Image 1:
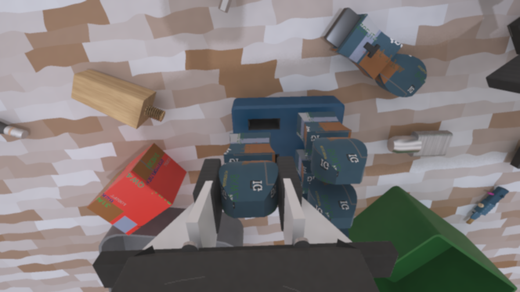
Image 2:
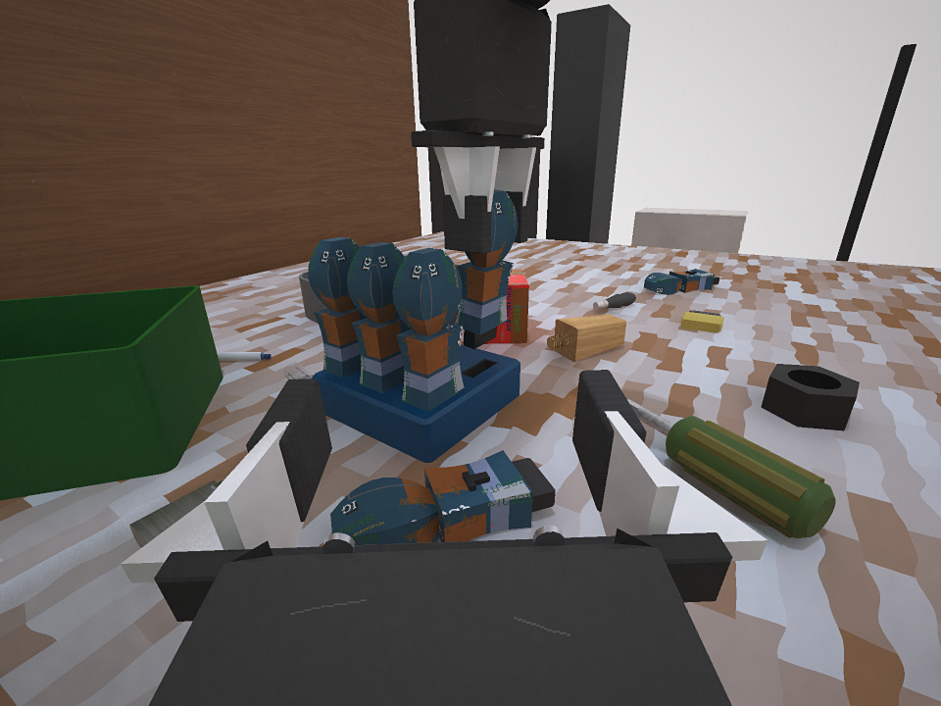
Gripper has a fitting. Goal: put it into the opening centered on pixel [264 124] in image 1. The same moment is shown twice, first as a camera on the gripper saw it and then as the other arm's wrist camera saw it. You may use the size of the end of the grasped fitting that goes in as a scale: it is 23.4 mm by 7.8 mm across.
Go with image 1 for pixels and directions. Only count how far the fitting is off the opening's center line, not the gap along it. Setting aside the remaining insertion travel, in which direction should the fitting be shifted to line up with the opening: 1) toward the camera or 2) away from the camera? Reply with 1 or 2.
1
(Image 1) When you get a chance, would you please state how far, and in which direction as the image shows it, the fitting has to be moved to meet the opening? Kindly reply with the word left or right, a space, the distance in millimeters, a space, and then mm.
right 11 mm
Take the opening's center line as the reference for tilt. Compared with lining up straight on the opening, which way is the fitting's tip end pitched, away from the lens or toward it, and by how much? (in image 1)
Away from the lens, 6°
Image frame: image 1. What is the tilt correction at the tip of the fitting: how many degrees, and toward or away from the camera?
6° toward the camera
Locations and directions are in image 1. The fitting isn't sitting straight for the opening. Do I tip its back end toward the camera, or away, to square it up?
Away
